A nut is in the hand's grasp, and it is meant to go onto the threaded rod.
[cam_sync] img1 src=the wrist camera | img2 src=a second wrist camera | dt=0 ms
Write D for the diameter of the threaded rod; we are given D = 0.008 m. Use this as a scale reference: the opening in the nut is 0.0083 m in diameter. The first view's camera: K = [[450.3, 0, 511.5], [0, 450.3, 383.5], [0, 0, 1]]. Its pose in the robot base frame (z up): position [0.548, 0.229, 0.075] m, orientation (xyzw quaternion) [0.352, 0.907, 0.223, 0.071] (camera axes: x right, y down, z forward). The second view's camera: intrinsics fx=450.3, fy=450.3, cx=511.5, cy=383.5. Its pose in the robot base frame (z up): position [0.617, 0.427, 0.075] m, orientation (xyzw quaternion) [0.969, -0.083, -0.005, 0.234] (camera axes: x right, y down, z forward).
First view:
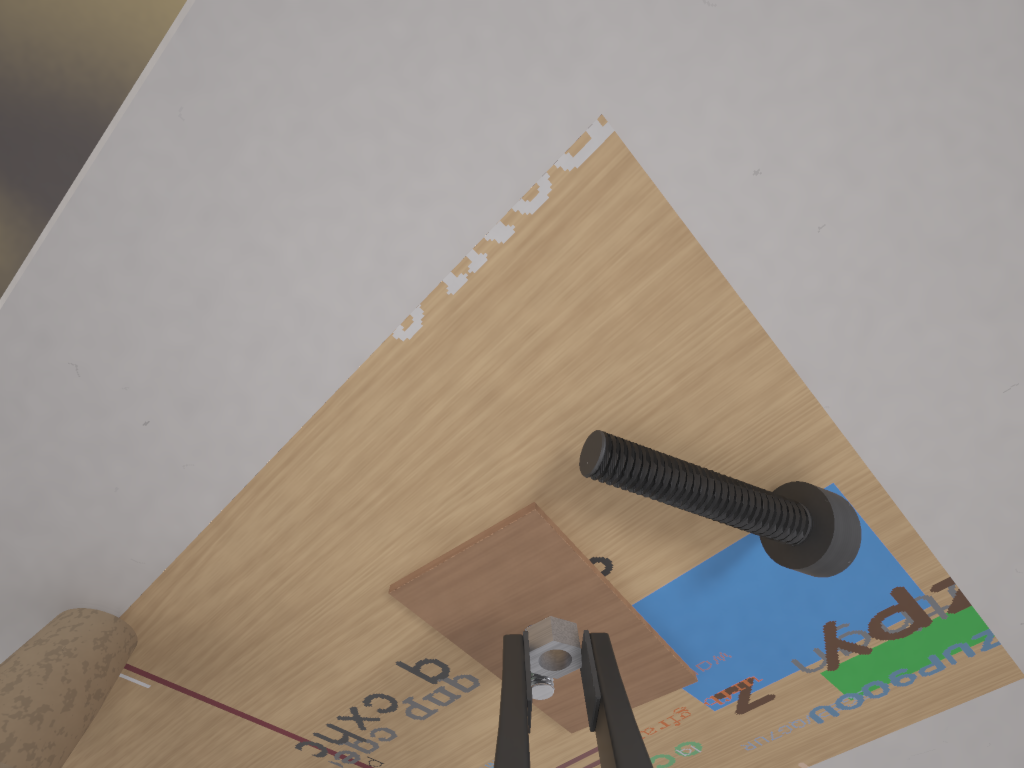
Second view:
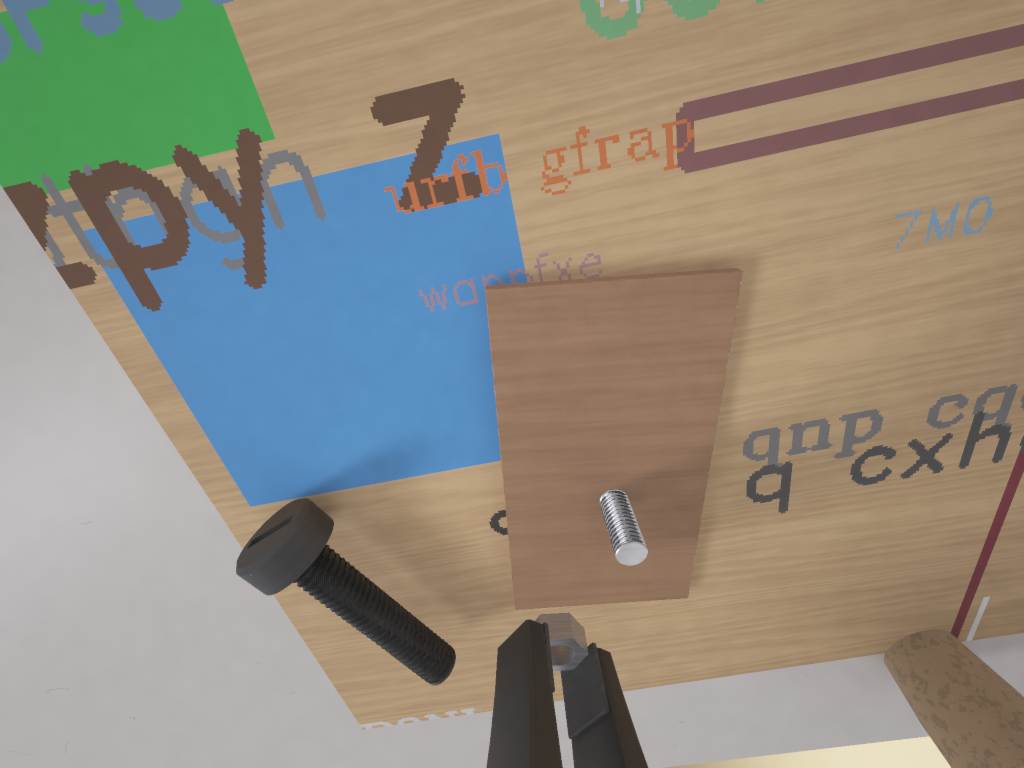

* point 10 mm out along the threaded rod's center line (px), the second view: (644, 591)
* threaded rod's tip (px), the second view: (631, 554)
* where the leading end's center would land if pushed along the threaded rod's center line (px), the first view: (551, 627)

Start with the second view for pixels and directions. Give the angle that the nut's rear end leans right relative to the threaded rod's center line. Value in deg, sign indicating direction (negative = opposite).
-1
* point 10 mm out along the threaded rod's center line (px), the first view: (544, 731)
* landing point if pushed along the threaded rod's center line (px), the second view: (554, 621)
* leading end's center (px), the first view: (552, 634)
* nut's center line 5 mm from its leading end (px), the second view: (557, 648)

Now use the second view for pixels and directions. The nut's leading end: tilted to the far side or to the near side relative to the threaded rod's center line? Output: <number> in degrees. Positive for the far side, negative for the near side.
-1
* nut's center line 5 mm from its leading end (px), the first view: (554, 653)
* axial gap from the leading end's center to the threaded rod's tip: 1.9 mm
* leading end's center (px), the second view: (555, 628)

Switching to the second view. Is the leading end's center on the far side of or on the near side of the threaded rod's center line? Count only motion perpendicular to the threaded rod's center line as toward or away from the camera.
far side

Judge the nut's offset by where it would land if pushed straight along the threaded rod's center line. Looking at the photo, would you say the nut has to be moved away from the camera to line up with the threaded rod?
No
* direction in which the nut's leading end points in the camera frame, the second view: [-0.02, -0.47, 0.88]
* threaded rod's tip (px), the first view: (541, 692)
